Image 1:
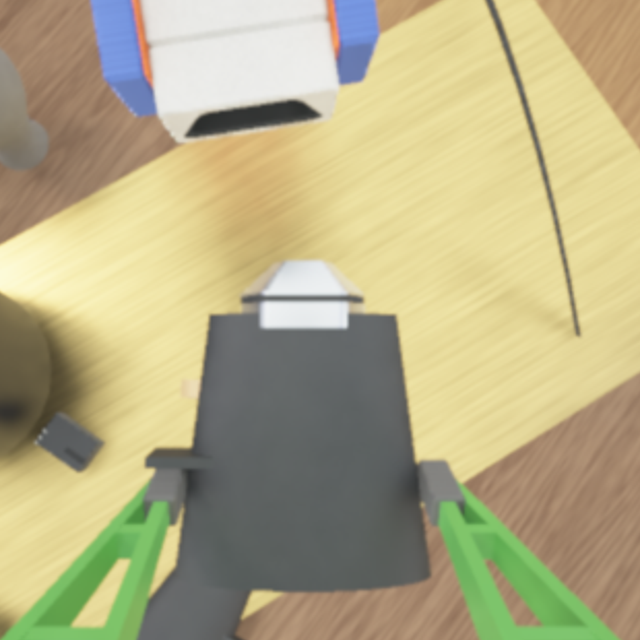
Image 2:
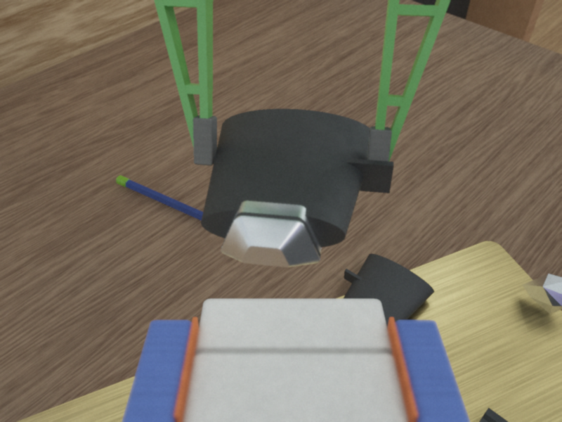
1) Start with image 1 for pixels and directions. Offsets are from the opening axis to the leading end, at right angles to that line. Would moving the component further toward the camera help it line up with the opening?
Yes
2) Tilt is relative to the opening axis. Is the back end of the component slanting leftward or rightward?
It slants leftward.
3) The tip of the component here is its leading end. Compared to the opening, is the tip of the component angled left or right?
Right.
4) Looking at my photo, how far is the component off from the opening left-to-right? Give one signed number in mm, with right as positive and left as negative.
+6.3 mm
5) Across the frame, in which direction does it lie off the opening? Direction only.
right
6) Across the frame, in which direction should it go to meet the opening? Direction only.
left
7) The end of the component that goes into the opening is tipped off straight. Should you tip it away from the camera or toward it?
toward
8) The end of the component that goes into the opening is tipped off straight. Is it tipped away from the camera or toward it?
away
